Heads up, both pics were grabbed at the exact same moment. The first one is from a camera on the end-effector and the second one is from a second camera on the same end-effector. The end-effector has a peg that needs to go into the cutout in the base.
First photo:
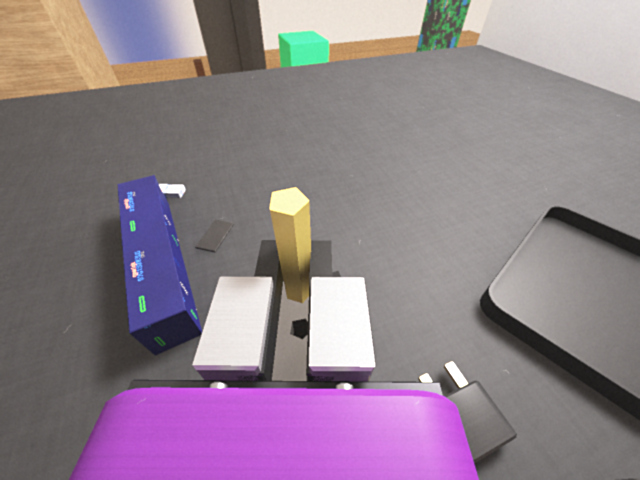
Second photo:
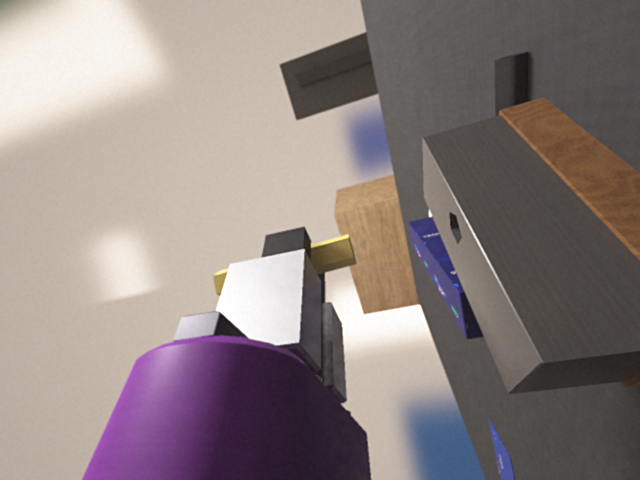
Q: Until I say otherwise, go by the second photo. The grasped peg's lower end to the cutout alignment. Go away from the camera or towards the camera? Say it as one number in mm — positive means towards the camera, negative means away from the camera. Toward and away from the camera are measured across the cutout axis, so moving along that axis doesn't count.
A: -0.6
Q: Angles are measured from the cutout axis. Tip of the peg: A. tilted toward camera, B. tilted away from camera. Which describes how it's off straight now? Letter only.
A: B
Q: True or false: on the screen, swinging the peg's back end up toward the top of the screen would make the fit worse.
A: False
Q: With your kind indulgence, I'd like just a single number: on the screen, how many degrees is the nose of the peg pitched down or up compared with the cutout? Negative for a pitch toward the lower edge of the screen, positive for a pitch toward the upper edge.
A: +3°
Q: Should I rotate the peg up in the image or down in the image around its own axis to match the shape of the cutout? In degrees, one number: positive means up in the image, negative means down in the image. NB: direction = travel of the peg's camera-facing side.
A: -5
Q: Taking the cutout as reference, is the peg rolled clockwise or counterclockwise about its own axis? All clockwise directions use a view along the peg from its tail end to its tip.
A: Counterclockwise
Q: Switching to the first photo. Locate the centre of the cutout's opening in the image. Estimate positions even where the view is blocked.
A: (300, 328)
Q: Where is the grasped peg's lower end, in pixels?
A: (298, 291)
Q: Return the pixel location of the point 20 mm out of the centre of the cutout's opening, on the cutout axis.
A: (299, 312)
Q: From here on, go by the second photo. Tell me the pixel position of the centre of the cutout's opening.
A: (454, 227)
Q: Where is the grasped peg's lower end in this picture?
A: (352, 248)
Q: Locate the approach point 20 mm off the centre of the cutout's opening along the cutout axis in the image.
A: (404, 238)
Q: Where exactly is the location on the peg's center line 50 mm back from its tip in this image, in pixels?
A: (246, 277)
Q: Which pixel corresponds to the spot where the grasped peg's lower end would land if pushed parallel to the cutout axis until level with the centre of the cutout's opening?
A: (454, 225)
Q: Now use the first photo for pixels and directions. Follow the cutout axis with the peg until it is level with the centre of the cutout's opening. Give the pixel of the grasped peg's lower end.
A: (302, 328)
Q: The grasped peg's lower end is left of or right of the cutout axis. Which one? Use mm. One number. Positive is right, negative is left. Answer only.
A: 1.1
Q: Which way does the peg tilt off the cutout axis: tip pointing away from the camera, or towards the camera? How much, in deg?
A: Away, 3°
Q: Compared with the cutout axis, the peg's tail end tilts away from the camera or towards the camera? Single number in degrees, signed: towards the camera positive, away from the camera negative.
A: 3
